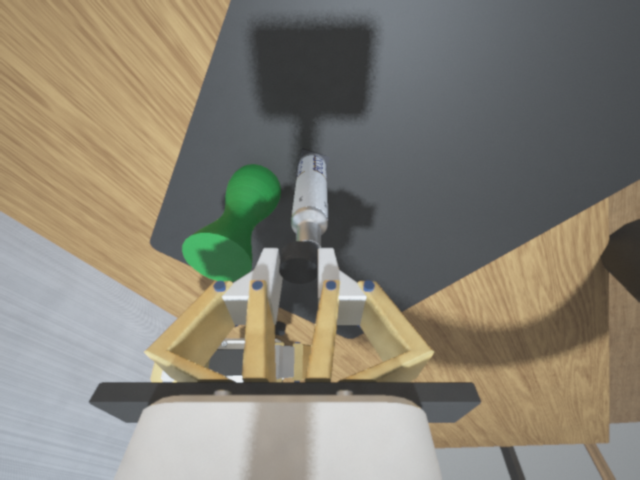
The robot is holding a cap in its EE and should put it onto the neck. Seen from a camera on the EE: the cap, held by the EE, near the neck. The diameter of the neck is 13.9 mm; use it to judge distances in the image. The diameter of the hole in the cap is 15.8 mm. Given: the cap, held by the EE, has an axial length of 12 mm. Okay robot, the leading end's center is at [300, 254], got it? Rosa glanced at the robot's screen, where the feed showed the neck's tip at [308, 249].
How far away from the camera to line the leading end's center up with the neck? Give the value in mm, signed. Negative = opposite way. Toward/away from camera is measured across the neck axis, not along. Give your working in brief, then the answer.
Leading end at [300, 254], neck at [308, 249]
Gap along the axis ≈ 6.5 mm
Pushed straight on, it lands at [300, 245]
Its miss has a component of 3.9 px towards the camera
Scale that way ≈ 1.34 px/mm
Offset = 3.9 / 1.34 = 2.9 mm
So: 2.9
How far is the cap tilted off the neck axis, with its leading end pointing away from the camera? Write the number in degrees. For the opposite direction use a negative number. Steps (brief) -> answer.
Leading end at [300, 254]
10 mm back along its center line: [299, 269]
If it were straight, that would be at [299, 269]
The difference has a component of 0.0 px away from the camera
At about 1.36 px/mm, that's 0.0 / 1.36 = 0.0 mm
Its rear end leans asin(0.0 / 10) = 0° that way
So: 0
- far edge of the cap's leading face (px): [299, 266]
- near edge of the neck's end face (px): [308, 240]
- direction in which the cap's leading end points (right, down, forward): [0.00, -0.68, 0.73]
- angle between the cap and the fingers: 0 degrees
